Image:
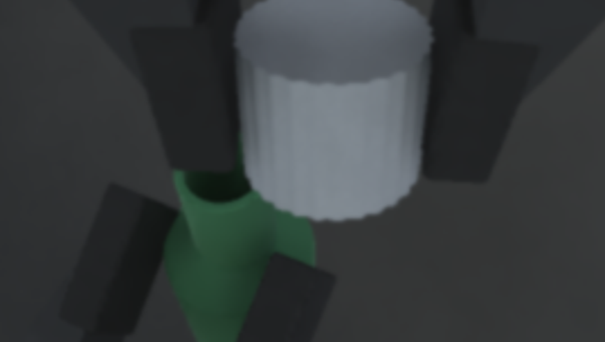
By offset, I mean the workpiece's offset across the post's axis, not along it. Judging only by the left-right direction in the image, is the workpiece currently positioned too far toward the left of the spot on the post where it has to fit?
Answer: No
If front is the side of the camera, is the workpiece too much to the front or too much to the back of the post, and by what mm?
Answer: Too much to the front, 8.5 mm.
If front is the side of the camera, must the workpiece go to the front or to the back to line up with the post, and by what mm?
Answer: To the back, 8.5 mm.
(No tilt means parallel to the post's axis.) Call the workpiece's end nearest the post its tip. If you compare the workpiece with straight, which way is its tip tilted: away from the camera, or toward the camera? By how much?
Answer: Toward the camera, 17 degrees
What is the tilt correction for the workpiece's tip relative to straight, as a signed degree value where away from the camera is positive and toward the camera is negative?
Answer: +17°
